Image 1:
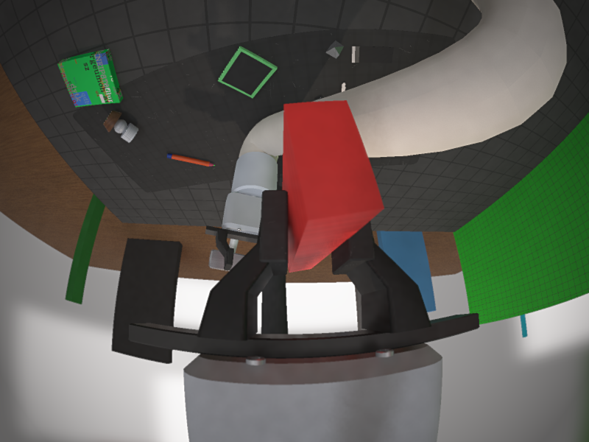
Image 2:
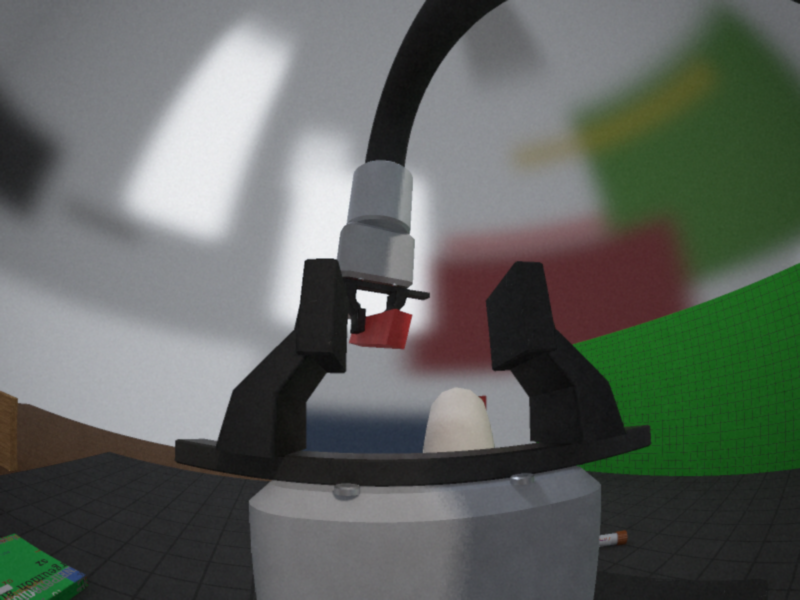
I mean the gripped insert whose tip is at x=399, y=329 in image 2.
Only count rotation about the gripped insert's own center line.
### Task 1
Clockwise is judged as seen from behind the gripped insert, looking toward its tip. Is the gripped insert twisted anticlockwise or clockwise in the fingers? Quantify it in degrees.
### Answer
Anticlockwise, 9°

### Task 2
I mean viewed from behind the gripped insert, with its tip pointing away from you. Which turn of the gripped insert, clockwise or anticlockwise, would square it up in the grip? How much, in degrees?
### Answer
Clockwise, 9°

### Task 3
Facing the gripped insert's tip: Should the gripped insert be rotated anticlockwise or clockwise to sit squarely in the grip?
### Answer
Anticlockwise

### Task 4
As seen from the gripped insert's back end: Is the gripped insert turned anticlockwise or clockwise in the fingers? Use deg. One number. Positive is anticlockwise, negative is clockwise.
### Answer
+9

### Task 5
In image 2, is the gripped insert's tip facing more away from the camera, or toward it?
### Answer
Toward
